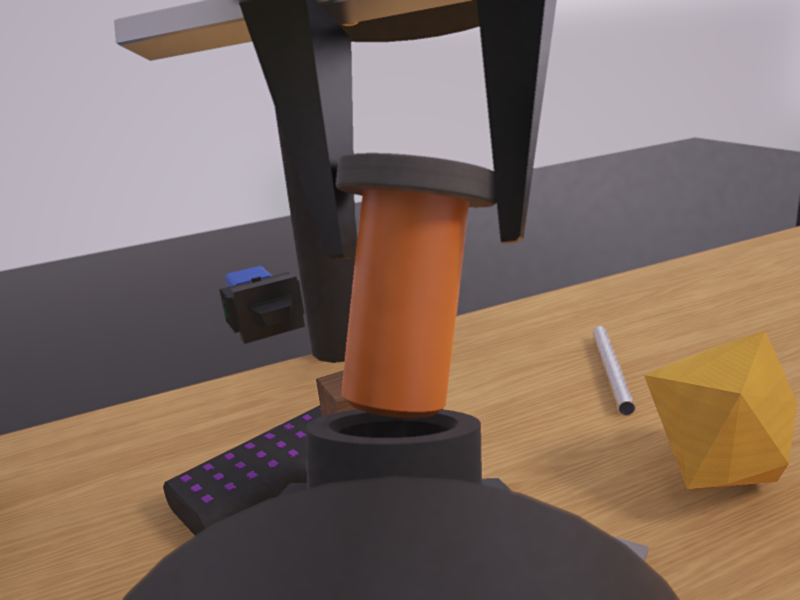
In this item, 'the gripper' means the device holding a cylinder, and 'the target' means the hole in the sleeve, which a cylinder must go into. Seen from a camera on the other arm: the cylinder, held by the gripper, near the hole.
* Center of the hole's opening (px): x=393, y=423
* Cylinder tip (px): x=392, y=406
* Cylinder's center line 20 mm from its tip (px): x=403, y=312
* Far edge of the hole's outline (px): x=393, y=412
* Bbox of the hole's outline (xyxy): [337, 412, 449, 435]
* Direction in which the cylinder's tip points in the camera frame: [-0.11, 0.99, 0.06]
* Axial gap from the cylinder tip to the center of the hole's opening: 3.0 mm
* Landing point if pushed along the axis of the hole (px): x=393, y=420
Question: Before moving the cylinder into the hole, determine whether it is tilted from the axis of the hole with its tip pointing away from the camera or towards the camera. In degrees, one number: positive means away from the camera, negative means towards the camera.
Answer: 2
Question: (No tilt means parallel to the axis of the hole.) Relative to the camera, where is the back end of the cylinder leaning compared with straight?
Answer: Toward the camera
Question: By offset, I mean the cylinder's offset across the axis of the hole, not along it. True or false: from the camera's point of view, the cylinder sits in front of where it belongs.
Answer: False
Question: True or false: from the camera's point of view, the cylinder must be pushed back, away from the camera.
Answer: False
